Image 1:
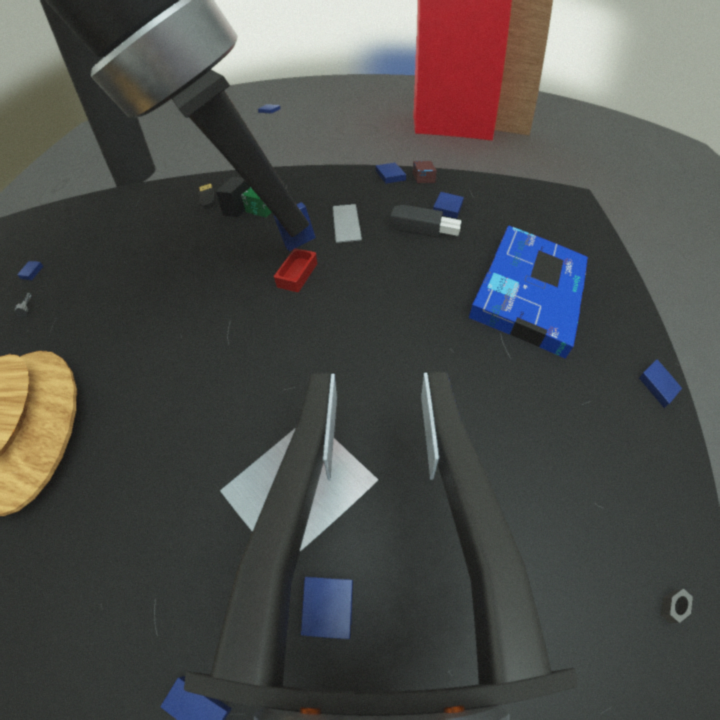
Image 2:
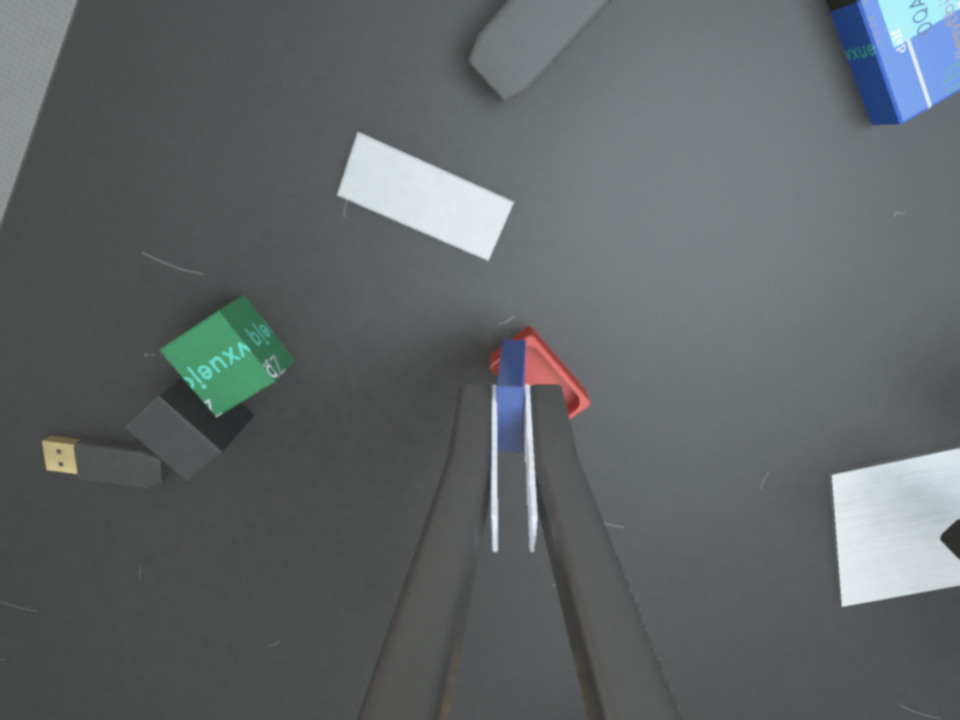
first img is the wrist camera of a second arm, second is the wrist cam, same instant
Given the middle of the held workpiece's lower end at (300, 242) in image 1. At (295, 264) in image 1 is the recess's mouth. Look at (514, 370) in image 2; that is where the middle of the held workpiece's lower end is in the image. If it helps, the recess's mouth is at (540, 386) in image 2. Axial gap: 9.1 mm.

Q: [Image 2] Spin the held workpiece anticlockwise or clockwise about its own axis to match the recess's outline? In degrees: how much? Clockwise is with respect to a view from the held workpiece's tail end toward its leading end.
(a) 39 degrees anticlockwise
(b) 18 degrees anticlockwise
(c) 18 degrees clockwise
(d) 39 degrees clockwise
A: a

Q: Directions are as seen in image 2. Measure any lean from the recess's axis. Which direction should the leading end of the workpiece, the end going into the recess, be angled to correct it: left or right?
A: left

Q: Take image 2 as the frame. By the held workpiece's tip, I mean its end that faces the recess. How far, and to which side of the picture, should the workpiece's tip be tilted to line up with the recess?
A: 5° to the left

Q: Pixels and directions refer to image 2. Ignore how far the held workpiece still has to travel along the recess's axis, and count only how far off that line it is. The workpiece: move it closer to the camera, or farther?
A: Farther

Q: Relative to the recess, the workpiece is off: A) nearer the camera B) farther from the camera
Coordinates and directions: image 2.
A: A

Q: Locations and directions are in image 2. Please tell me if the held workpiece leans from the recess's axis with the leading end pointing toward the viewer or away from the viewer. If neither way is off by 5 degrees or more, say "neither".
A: Toward

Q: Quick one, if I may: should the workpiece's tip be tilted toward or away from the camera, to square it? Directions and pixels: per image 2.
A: Away
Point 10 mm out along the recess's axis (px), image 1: (293, 252)
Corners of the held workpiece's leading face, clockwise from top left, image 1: (285, 246), (311, 233), (315, 237), (289, 251)
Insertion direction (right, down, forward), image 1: [0.03, 0.57, 0.82]
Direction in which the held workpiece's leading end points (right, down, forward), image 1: [0.18, 0.56, 0.81]
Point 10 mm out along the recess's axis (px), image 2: (542, 399)
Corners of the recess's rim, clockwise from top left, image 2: (495, 368), (530, 340), (585, 403), (550, 428)
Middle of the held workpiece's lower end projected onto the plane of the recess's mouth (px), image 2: (513, 359)
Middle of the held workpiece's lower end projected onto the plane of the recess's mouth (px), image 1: (302, 252)
